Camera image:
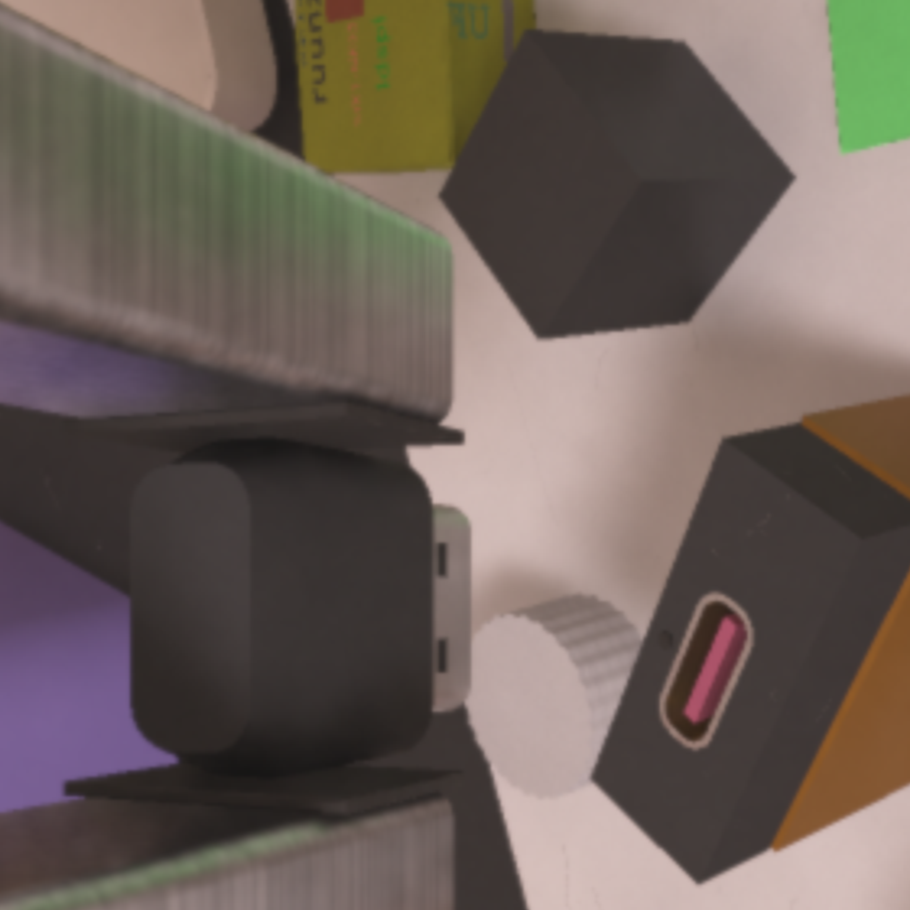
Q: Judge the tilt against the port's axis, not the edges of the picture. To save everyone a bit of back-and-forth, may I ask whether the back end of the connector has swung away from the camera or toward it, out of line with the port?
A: Toward

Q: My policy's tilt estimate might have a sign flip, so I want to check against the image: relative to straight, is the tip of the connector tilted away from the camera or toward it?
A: The tip is tilted away from the camera.

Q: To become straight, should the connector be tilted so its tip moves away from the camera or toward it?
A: It should be tilted so its tip moves toward the camera.

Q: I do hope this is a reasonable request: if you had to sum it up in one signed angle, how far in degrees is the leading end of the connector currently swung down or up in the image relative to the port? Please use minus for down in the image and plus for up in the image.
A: -5°

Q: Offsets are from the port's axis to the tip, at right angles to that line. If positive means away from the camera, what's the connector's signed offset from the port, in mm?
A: -12.6 mm

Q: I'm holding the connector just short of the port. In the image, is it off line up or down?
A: up

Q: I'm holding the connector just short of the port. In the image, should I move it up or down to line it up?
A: down

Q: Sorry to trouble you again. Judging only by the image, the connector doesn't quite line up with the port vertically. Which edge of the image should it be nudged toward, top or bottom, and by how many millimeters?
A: Bottom, 13.1 mm

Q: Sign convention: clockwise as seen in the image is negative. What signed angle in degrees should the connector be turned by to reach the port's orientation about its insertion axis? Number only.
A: -33

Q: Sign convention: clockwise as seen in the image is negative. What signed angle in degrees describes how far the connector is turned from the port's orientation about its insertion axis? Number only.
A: 33

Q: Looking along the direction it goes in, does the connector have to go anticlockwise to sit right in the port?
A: No
